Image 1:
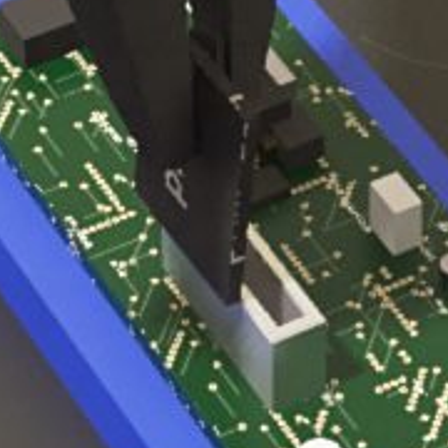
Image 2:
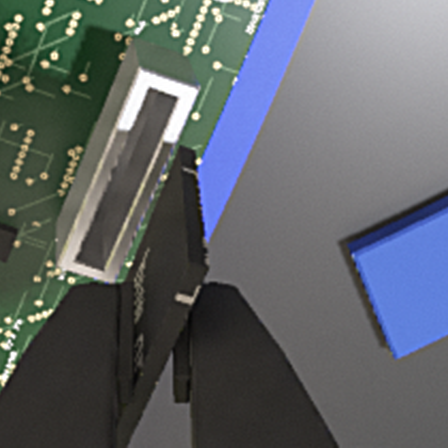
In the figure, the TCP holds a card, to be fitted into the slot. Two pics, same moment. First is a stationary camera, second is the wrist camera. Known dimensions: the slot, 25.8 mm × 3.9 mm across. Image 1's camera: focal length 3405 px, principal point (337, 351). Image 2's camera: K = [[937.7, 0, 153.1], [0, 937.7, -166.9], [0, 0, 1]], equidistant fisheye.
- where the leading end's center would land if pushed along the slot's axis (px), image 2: (154, 226)
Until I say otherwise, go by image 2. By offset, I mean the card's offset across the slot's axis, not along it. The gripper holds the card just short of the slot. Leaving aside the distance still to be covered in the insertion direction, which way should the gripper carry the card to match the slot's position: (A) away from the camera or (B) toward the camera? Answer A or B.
B
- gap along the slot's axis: 0.0004 m
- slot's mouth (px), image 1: (242, 256)
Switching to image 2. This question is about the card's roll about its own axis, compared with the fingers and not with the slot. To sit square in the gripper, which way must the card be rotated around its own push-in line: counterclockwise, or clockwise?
It must be rotated counterclockwise, by 20 degrees.
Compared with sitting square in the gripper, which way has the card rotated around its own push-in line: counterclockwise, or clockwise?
It has rotated clockwise, by 20 degrees.
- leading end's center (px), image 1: (186, 246)
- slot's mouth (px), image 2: (126, 182)
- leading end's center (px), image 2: (154, 227)
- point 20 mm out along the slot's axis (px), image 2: (136, 260)
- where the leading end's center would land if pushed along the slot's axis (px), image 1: (186, 248)
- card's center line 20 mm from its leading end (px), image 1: (196, 131)
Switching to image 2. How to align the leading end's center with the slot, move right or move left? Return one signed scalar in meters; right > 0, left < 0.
-0.0026
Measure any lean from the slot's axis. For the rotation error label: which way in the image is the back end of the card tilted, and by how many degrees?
Left, 4°
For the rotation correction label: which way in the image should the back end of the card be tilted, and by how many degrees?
Right, 4°
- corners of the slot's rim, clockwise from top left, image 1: (181, 199), (207, 189), (305, 314), (278, 325)
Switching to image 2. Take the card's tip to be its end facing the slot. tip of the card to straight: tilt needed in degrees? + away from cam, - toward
-3°
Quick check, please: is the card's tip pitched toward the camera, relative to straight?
No
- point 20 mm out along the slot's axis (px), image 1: (240, 144)
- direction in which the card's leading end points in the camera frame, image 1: [-0.10, 0.70, 0.71]
